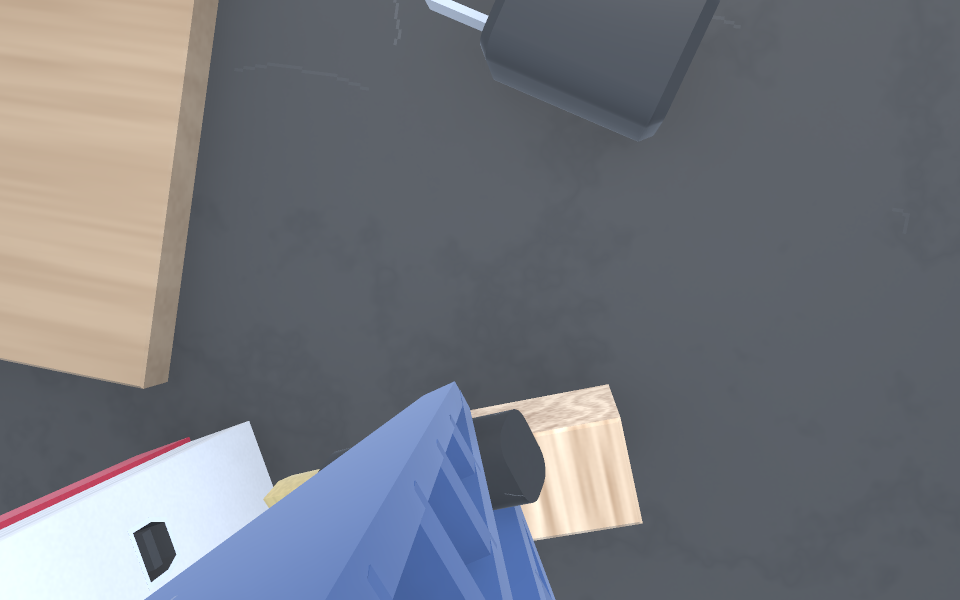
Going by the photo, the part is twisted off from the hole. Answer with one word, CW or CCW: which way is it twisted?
CCW
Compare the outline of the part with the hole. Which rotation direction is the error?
Counterclockwise
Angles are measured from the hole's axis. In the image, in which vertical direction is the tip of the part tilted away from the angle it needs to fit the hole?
Up
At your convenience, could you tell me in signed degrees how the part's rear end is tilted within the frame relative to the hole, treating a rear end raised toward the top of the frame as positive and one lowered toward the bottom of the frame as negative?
-4.9°
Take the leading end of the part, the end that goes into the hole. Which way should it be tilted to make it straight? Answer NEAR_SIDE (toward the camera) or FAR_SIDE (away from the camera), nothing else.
NEAR_SIDE
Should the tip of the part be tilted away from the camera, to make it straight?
No
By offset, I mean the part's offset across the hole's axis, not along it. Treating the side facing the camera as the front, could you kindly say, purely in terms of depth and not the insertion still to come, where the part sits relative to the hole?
Behind it
